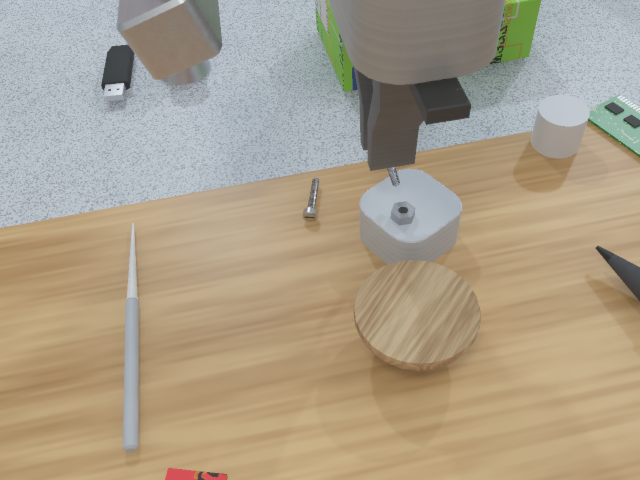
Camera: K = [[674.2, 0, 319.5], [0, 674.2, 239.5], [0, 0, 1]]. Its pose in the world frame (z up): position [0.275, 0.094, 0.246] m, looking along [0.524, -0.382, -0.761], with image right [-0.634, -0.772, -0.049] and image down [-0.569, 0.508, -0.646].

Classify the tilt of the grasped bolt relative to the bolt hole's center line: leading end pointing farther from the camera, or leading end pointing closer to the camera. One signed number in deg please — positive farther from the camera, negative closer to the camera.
8

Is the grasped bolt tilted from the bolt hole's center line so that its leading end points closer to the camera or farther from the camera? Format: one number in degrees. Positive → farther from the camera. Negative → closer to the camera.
8

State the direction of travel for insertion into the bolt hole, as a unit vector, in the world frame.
[0.00, 0.00, -1.00]

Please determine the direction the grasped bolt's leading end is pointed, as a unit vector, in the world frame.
[-0.06, -0.25, -0.97]

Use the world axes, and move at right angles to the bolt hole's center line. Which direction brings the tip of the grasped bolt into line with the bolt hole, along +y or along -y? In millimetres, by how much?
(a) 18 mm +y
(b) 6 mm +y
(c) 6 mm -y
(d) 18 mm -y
b

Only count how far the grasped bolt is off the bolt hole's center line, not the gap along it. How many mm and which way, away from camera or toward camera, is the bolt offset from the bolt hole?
12 mm away from the camera.

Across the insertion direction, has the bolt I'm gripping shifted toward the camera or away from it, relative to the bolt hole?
It has shifted away from the camera.

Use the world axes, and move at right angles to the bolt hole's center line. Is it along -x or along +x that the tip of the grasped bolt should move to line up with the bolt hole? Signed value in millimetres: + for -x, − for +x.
11

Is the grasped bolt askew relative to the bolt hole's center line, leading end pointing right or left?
Right

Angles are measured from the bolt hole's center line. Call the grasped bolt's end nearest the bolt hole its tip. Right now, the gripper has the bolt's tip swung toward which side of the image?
Right
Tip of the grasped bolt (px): (396, 183)
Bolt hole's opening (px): (403, 209)
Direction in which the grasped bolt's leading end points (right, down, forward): [0.28, 0.53, 0.80]
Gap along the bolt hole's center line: 5 mm
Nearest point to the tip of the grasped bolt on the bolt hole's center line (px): (403, 201)
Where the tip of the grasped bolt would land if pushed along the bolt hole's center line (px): (395, 191)
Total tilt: 15°
